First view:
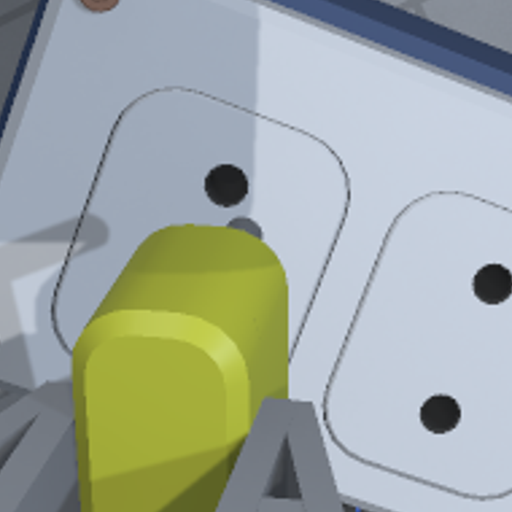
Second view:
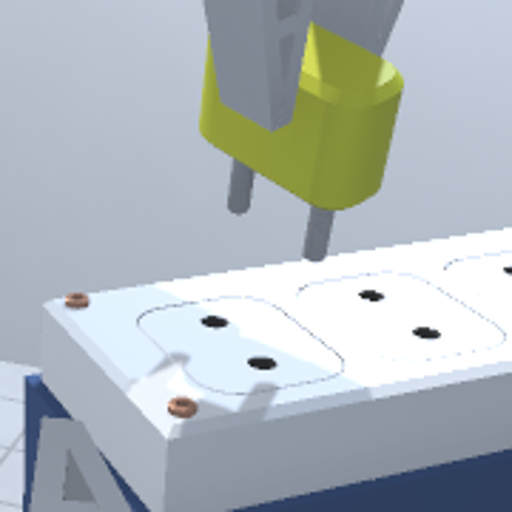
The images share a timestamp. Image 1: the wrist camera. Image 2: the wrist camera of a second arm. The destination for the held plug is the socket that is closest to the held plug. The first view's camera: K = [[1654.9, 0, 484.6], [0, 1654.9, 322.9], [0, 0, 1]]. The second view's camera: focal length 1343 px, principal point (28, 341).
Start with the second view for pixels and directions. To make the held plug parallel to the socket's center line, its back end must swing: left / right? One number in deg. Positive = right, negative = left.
-2.7

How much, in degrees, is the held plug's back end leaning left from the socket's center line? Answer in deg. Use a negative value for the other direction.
-2.7

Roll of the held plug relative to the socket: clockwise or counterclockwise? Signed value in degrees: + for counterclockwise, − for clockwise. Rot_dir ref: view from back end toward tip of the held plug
19.4

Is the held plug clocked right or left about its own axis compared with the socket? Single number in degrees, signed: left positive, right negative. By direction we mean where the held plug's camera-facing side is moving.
-19.4

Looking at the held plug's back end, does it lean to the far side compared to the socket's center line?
No

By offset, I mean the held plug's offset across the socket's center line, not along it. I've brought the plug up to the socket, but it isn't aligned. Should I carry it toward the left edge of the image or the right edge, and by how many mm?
The left edge, 5.1 mm

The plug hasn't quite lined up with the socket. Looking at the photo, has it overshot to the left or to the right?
It has overshot to the right.

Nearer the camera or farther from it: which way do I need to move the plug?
Nearer the camera.

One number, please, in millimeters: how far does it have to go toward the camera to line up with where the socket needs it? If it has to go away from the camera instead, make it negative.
+3.5 mm
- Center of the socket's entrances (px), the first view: (200, 254)
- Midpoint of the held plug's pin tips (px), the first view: (245, 308)
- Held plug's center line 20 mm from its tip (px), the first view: (207, 389)
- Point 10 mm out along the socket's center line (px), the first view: (198, 270)
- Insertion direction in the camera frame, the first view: [-0.13, -0.24, 0.96]
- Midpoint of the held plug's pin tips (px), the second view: (275, 232)
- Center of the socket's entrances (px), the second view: (237, 341)
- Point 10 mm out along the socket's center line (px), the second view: (241, 294)
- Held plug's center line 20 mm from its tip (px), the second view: (289, 144)
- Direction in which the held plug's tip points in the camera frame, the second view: [0.00, 0.73, 0.68]
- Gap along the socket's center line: 21.8 mm
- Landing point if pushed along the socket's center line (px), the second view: (264, 336)
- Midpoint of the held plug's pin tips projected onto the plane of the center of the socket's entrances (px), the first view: (247, 268)
